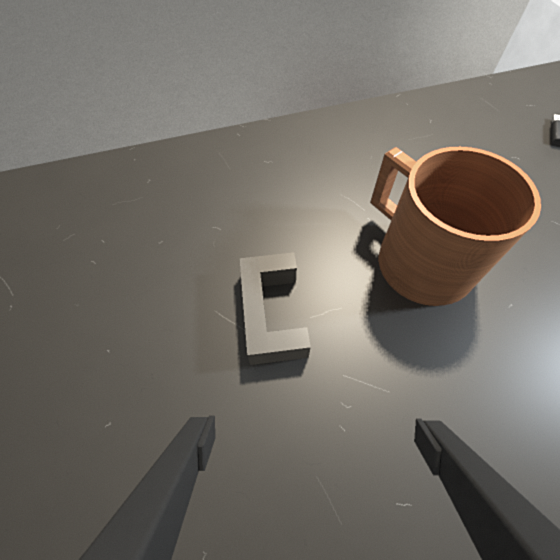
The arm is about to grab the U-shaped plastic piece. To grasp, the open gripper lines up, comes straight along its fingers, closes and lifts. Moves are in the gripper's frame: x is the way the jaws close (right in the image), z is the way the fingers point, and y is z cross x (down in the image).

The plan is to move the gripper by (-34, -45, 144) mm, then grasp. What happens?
The fingers miss it, and close on air.

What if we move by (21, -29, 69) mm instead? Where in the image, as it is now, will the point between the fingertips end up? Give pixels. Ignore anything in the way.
(346, 302)

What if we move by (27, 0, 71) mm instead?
(353, 353)

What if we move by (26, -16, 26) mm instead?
(373, 357)

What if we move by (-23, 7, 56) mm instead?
(262, 377)
